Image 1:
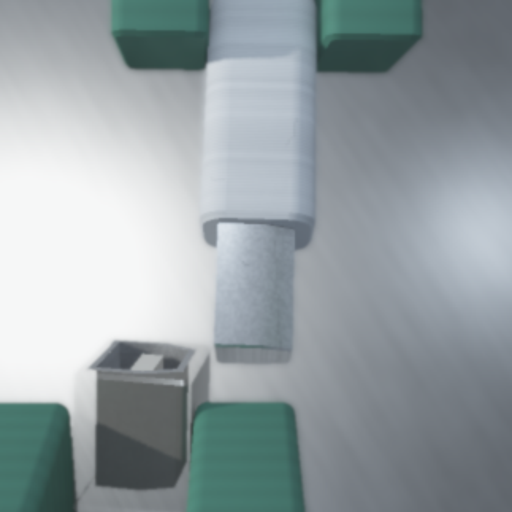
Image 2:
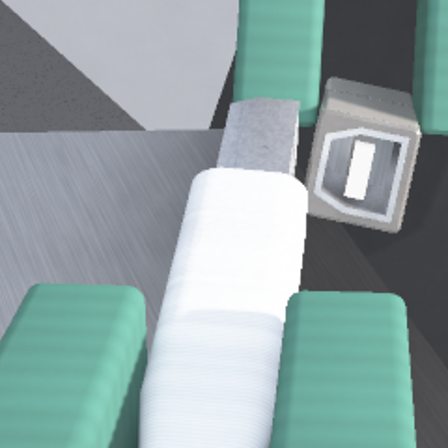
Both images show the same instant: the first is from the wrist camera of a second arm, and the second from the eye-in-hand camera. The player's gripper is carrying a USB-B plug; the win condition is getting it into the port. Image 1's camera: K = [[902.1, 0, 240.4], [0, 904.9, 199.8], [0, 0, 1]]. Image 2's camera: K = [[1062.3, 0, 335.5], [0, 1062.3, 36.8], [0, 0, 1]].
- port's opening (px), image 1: [145, 357]
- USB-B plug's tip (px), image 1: [253, 356]
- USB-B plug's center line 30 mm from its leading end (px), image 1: [261, 74]
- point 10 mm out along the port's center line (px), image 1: [146, 258]
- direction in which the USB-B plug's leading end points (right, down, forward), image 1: [-0.03, 0.93, -0.37]
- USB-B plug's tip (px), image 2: [264, 124]
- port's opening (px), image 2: [359, 172]
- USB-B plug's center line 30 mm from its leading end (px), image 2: [222, 357]
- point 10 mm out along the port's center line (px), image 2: [359, 196]
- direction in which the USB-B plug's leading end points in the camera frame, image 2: [0.07, -0.60, 0.80]
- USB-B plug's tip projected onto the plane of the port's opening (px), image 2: [266, 121]
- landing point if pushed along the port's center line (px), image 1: [252, 377]
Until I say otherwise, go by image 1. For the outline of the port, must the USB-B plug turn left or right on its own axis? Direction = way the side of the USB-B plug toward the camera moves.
left
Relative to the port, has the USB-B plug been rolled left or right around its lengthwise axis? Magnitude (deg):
right, 7 degrees
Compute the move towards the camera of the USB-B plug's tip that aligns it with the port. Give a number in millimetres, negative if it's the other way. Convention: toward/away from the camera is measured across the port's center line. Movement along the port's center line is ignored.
-5.4
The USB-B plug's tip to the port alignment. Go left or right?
left
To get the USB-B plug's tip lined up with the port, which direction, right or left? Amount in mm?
left, 10.4 mm
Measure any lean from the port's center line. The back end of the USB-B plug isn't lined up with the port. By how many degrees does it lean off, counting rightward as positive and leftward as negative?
+2°
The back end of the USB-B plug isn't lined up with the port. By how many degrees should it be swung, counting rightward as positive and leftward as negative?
-2°
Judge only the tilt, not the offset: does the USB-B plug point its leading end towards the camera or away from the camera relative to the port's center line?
towards
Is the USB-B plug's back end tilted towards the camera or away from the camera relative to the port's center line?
away
